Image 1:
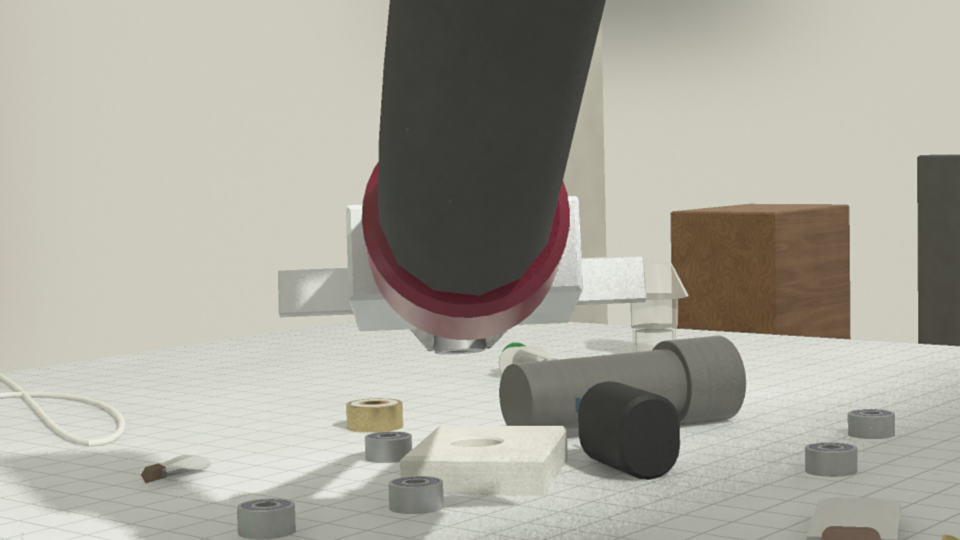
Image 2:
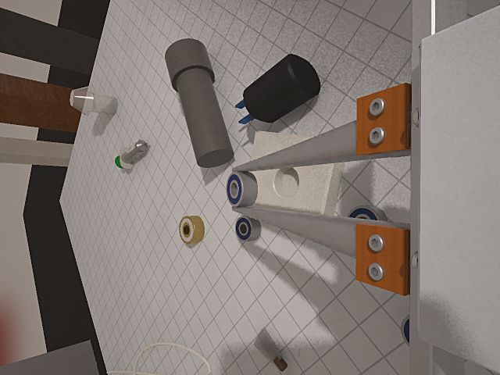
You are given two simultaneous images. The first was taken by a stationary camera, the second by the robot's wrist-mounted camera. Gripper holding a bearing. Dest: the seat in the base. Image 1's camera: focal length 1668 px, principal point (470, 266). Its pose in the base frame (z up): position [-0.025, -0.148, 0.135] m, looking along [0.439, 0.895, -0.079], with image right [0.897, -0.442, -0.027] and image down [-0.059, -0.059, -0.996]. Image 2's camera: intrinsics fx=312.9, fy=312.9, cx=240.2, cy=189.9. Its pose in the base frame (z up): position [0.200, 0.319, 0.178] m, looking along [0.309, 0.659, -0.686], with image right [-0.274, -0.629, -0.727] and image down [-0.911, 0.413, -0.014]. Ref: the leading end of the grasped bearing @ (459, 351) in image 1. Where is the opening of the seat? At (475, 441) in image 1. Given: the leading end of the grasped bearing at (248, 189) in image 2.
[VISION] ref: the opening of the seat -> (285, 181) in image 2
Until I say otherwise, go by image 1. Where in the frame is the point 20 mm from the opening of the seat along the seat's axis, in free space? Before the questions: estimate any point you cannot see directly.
(474, 391)
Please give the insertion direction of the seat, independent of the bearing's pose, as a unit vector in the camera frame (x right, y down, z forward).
[0.03, 1.00, 0.08]
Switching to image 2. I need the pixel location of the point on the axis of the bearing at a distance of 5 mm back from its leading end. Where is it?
(241, 189)
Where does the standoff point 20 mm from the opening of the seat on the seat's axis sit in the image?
(265, 180)
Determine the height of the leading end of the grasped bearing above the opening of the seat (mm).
36 mm
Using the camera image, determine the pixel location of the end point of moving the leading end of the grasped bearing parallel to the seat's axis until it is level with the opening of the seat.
(287, 190)
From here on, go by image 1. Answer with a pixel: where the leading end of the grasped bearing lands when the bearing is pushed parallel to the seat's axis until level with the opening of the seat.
(462, 442)
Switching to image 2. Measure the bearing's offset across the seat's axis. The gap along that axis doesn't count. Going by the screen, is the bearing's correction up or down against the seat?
The correction is up on the screen.
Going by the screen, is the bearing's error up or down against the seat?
The error is down on the screen.
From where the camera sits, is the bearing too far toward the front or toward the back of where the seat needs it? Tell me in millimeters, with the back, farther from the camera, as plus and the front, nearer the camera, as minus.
-2 mm
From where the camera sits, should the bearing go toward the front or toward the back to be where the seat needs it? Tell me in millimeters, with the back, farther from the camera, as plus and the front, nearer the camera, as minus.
+2 mm
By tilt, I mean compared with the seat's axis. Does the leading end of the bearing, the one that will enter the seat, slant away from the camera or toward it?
toward
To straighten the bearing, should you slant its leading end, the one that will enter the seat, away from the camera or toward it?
away
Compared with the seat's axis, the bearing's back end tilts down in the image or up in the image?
Down
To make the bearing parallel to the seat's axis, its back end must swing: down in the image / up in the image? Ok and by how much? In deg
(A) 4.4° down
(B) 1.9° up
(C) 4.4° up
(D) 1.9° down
B
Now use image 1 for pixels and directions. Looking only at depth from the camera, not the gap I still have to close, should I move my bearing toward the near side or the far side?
Toward the far side.
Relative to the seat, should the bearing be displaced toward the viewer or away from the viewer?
Away from the viewer
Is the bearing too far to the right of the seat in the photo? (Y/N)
N
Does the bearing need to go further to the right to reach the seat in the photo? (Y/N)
Y
